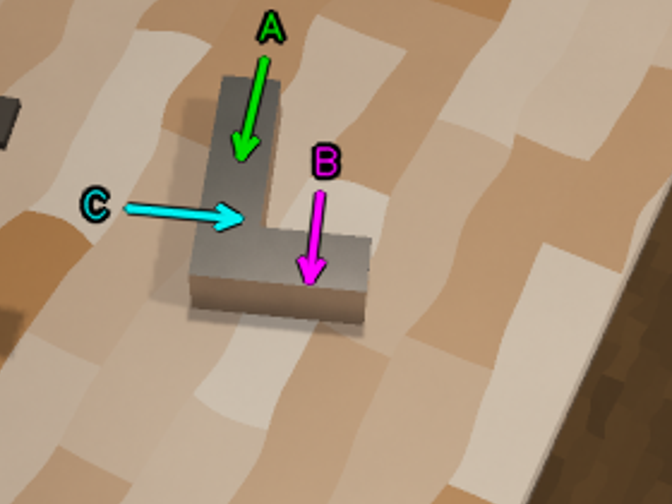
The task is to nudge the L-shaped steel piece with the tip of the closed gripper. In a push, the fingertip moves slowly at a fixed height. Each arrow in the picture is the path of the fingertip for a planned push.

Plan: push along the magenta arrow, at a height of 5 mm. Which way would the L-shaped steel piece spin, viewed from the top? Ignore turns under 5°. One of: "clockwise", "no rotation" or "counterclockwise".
clockwise
